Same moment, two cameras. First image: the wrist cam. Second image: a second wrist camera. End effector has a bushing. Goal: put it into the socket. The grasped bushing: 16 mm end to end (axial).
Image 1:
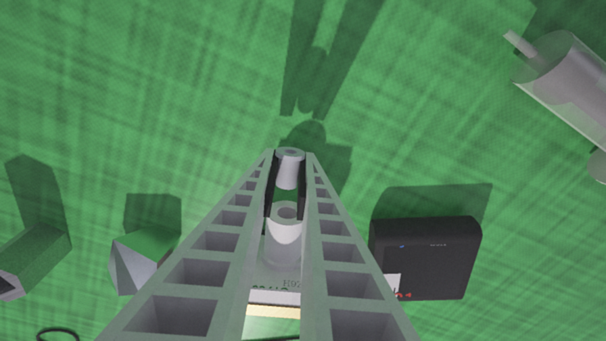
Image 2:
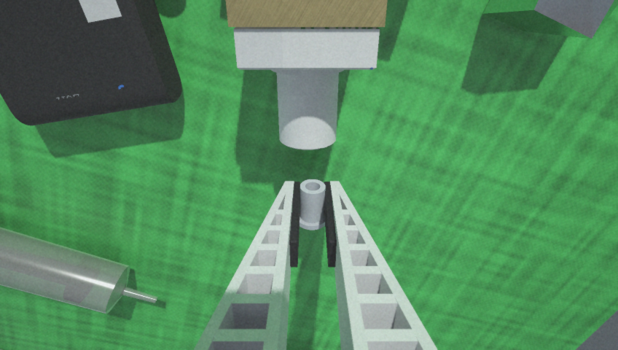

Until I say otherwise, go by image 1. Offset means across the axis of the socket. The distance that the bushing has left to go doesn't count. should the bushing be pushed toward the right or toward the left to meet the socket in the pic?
toward the right

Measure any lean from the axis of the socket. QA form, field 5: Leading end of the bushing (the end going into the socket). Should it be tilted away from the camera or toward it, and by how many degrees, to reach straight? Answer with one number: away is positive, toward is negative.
5.5°

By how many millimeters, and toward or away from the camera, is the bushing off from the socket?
3.8 mm toward the camera.

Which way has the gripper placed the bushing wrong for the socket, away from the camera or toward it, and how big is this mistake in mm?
Toward the camera, 3.8 mm.
